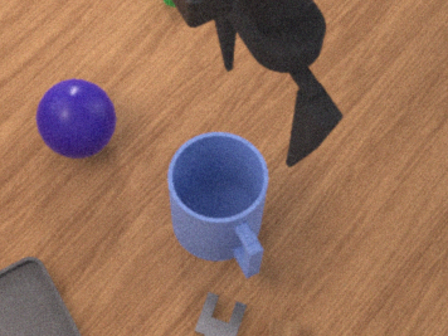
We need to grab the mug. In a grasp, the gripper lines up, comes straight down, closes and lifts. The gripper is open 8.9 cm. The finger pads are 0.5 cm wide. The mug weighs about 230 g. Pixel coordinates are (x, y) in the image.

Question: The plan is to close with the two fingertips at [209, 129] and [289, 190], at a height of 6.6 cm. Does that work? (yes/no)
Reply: no
